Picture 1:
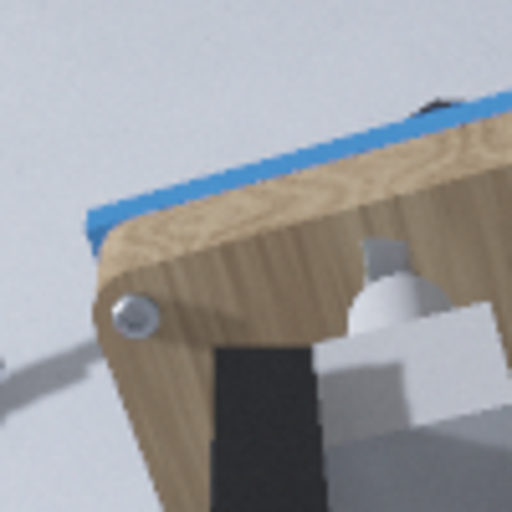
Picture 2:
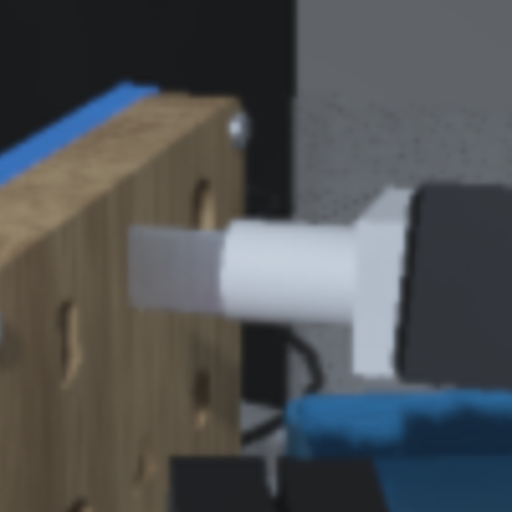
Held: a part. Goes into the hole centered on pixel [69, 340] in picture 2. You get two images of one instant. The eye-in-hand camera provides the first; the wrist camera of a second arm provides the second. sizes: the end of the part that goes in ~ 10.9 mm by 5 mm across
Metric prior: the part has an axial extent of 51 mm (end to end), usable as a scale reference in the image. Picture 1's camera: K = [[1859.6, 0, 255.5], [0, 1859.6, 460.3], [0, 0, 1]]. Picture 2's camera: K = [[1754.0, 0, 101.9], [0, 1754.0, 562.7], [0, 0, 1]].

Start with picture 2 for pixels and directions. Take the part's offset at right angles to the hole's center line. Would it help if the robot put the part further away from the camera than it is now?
Yes
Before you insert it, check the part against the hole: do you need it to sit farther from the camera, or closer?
Farther
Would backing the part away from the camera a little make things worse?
No
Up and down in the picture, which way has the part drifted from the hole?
Up
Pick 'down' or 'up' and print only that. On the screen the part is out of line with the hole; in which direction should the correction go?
down
